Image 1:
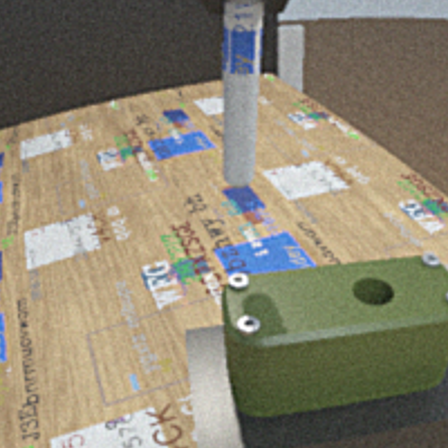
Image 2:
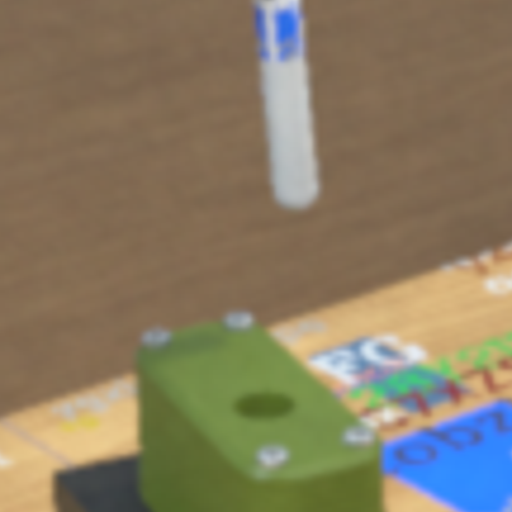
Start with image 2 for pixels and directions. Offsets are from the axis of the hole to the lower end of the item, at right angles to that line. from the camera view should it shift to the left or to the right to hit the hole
to the left
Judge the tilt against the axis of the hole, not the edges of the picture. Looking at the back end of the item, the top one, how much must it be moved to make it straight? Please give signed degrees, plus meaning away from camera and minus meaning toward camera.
+4°
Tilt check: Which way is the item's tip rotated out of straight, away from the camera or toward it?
The tip is rotated 4° away from the camera.
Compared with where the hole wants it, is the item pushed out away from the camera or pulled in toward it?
Pushed out
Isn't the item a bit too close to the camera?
No
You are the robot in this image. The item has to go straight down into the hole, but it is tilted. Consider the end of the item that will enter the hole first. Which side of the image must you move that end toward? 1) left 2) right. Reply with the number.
1
